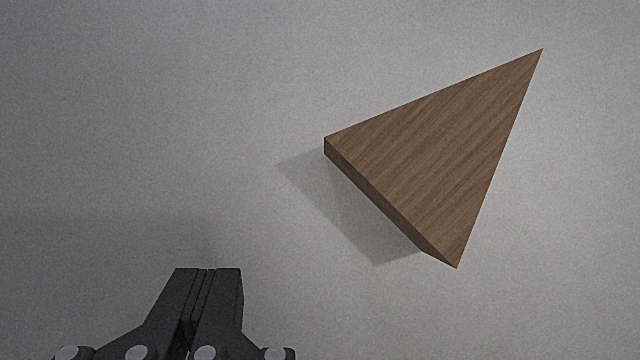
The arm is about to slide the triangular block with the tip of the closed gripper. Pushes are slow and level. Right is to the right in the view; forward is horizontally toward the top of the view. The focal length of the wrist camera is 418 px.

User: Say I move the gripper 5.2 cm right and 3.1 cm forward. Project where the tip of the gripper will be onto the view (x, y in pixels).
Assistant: (390, 178)

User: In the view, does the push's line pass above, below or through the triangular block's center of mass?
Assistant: Through it

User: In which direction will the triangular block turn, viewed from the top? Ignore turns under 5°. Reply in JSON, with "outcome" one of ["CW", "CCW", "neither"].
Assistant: {"outcome": "neither"}

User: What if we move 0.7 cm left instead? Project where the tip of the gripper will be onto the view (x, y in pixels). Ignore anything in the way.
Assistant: (184, 284)
